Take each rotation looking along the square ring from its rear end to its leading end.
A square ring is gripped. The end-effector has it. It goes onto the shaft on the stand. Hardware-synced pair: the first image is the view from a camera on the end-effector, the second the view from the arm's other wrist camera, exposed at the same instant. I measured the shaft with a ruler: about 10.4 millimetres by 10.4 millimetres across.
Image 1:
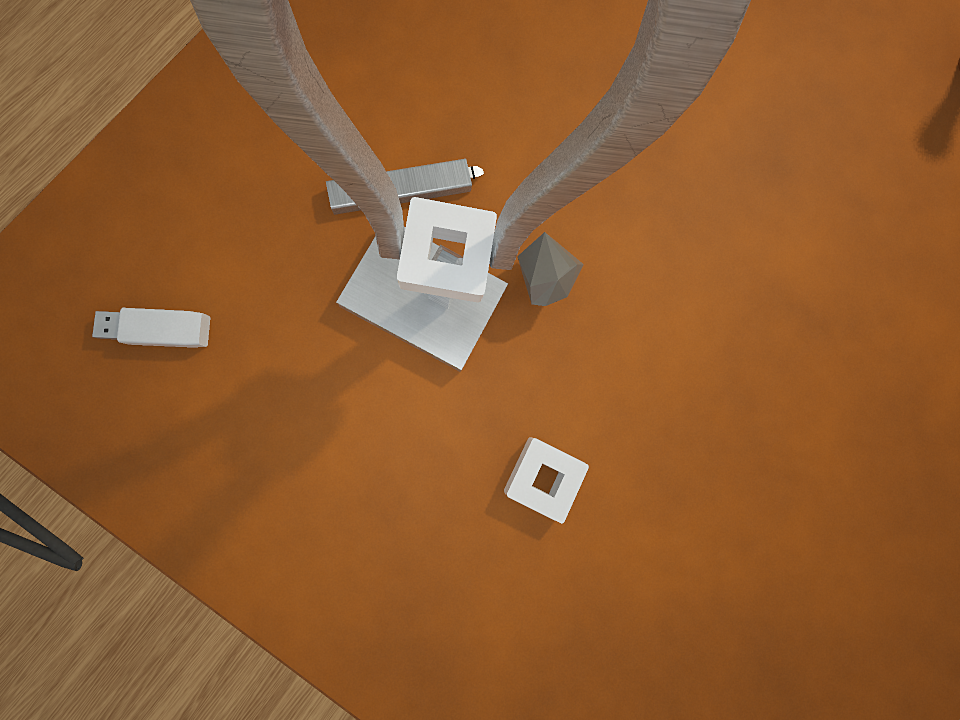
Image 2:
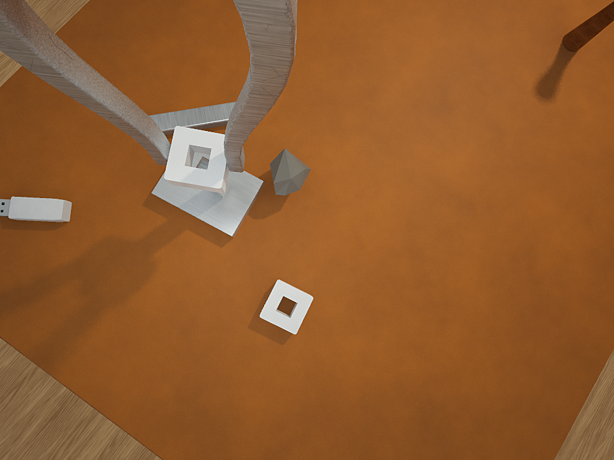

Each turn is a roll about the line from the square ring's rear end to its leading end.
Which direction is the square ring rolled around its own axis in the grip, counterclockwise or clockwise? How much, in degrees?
Clockwise, 5 degrees
